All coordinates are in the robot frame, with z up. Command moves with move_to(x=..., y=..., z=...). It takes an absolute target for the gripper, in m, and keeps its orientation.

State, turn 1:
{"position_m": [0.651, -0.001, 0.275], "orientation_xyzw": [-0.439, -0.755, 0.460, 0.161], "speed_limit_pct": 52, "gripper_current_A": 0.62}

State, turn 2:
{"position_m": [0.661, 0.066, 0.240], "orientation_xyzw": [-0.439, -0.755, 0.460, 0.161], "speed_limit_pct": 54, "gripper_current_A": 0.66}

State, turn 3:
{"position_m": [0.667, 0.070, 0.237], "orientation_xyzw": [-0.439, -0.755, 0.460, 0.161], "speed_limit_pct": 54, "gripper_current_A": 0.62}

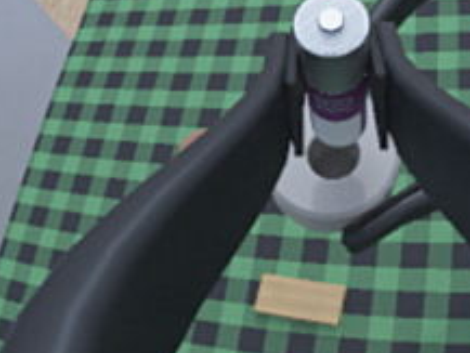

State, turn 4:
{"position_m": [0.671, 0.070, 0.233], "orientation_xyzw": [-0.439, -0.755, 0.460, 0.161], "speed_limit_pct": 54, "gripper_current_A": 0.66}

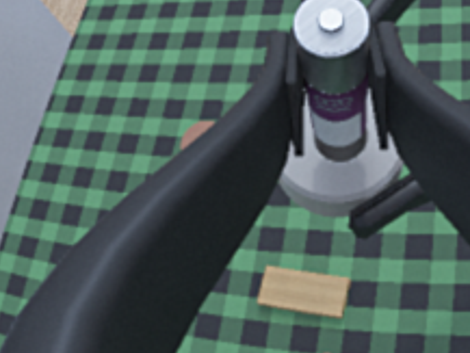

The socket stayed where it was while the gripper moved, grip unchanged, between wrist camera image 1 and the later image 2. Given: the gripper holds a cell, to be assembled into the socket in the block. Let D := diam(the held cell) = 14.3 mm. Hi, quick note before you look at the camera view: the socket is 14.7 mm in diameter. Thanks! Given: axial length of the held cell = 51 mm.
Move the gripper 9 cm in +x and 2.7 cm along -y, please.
move_to(x=0.761, y=0.043, z=0.233)
